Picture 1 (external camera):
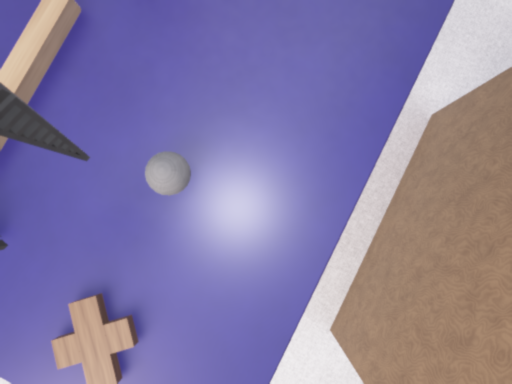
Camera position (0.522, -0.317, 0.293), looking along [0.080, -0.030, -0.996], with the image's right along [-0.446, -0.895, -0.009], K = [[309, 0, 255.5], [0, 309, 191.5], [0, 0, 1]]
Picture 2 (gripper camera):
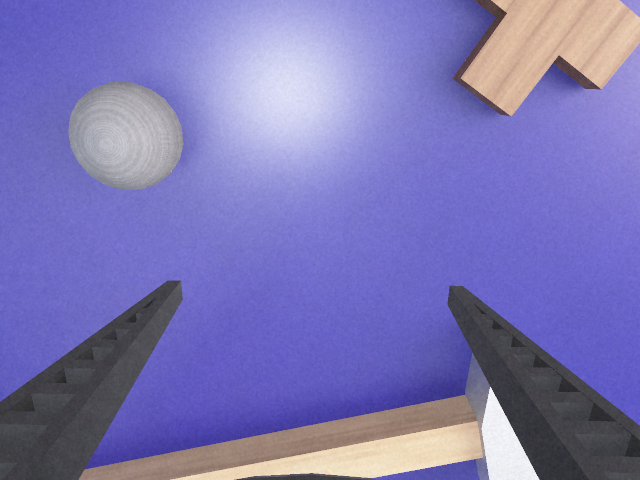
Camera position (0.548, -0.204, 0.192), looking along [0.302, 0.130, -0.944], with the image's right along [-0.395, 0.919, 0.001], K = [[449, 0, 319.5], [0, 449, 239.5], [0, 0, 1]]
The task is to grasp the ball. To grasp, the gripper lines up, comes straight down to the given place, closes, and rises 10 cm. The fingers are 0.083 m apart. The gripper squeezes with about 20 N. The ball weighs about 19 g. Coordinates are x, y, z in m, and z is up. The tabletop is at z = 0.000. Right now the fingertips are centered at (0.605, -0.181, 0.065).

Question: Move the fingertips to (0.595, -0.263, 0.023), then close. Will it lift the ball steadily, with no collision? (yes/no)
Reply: yes

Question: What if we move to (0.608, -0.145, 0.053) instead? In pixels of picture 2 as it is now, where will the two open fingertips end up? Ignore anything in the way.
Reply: (288, 317) and (526, 322)

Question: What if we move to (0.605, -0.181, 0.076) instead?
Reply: (171, 306) and (459, 312)

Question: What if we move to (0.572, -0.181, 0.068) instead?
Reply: (214, 197) and (507, 203)

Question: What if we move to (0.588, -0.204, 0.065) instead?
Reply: (125, 213) and (408, 219)

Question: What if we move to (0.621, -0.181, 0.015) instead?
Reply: (205, 269) and (399, 272)

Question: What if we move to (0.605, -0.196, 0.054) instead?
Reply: (147, 259) and (399, 264)

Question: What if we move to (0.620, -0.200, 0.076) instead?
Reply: (91, 325) and (376, 330)
